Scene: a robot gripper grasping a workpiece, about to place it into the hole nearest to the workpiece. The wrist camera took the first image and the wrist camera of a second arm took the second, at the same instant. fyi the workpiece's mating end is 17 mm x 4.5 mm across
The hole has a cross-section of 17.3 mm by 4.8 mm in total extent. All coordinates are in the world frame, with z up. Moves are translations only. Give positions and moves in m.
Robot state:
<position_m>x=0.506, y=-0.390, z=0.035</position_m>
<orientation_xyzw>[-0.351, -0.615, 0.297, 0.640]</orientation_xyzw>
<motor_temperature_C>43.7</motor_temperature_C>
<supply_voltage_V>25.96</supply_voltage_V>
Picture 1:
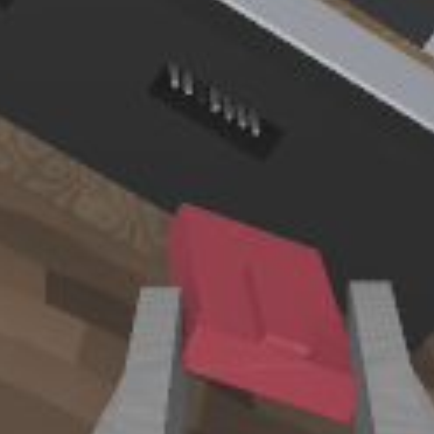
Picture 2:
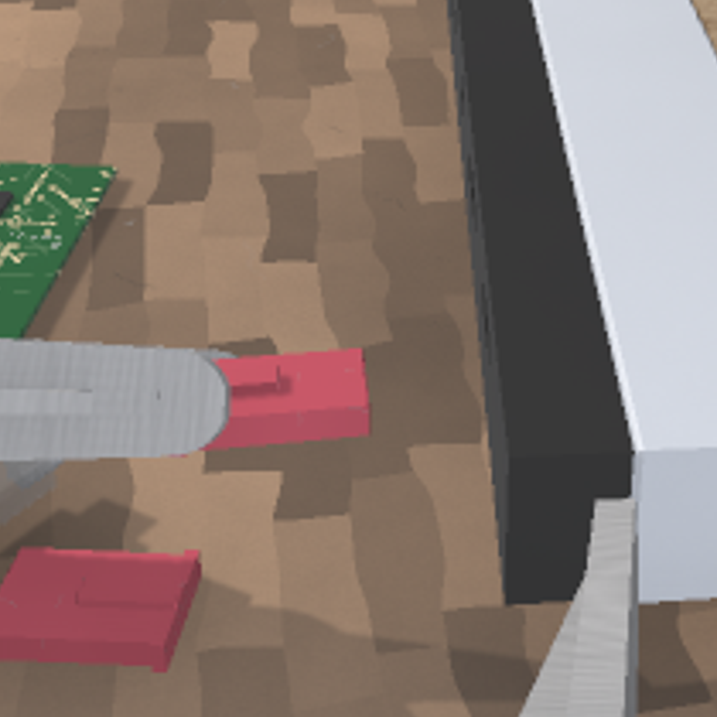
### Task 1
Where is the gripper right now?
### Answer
x=0.506, y=-0.390, z=0.035

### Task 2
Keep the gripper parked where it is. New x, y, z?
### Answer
x=0.506, y=-0.390, z=0.035
